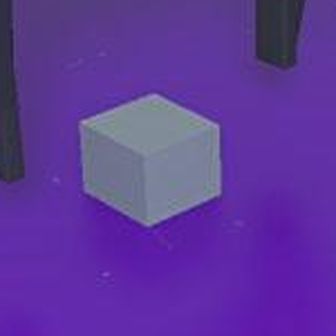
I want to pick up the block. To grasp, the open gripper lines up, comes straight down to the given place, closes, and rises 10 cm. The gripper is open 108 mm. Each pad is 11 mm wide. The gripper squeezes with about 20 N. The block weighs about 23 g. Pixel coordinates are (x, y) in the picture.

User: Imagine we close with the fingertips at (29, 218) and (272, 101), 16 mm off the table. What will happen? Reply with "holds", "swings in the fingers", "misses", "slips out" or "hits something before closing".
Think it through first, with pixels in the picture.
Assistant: Way in: clear.
The fingers overlap it by 9 mm from their tips.
Width at the pads: 31 mm
Once gripped, the pads press on it about 5° from head-on.
Weight: about 23 g
Center of mass: (150, 158), 6 mm horizontally from the middle of where it's gripped
The pads can hold that.
Answer: holds
